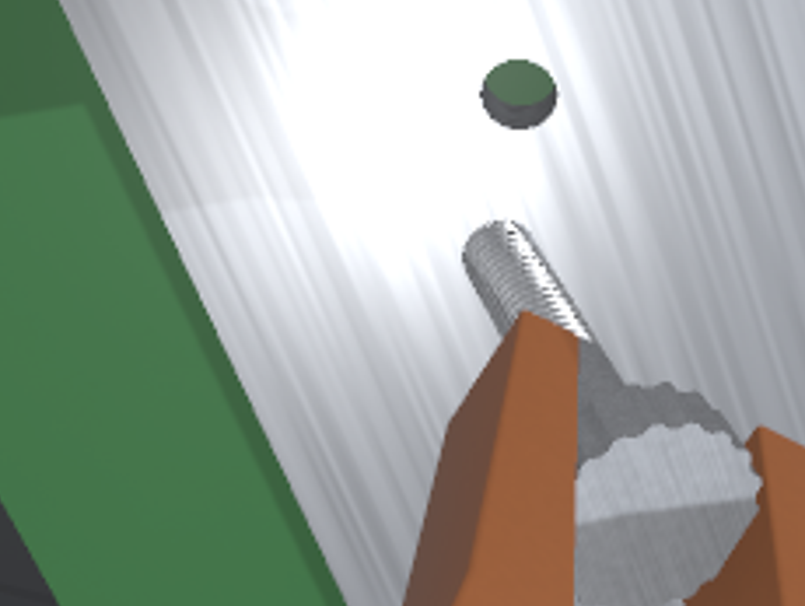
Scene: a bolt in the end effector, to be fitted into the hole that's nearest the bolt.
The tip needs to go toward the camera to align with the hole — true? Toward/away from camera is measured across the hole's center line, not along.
Yes

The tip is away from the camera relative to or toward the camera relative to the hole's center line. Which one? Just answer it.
Away

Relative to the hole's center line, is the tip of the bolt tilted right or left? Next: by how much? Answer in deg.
Left, 19 degrees

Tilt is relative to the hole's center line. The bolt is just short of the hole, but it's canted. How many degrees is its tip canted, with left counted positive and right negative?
+19°

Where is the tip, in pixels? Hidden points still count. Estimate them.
[497, 251]

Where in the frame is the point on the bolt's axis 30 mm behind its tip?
[627, 472]

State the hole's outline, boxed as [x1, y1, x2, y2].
[480, 59, 557, 129]

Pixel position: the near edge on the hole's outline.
[522, 59]

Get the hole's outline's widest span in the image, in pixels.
78 px

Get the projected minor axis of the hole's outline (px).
70 px

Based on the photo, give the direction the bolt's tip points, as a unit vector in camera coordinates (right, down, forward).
[-0.33, -0.42, 0.84]

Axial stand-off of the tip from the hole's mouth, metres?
0.0249 m

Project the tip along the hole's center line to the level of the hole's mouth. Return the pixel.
[510, 117]

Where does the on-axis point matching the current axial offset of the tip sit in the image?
[507, 226]
